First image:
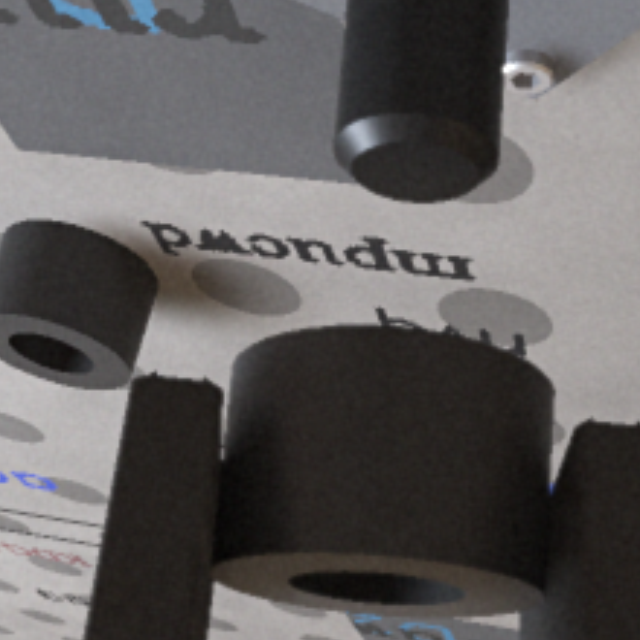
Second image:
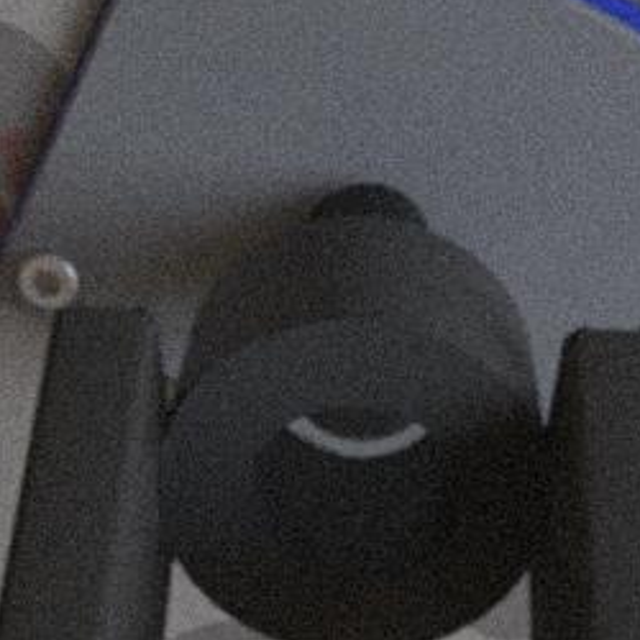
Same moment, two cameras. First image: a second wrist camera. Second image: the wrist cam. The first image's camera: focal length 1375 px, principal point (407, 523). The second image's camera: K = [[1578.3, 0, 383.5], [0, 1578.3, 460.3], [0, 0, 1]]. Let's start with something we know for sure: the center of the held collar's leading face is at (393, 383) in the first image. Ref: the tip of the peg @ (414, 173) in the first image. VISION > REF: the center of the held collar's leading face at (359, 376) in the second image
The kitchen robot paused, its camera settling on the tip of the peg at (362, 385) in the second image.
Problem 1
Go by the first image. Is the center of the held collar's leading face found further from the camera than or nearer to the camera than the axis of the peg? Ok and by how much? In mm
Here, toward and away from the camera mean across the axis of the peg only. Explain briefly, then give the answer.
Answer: The first image: leading end at (393, 383), peg at (414, 173)
The second image: leading end at (359, 376), peg at (362, 385)
Let g be the gap along the axis, d the offset away from the first image's camera, and s the offset to the right in the first image
s ≈ -0.4 mm
In the first image it looks 16.2 mm out along the axis: 0.89 g + 0.46 d = 16.2
In the second image it looks -0.6 mm out along the axis: 0.48 g - 0.88 d + 0.07 s = -0.6
Solving: g = 13.9 mm, d = 8.3 mm
=> 8.3 mm further
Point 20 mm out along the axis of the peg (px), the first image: (395, 424)
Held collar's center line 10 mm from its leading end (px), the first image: (383, 504)
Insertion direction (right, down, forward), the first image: [0.07, -0.97, 0.22]
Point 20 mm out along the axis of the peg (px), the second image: (357, 515)
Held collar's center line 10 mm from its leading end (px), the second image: (356, 445)
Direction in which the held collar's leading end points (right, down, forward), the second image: [0.01, -0.52, 0.85]
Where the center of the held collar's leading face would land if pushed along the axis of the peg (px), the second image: (362, 295)
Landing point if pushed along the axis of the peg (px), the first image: (406, 221)
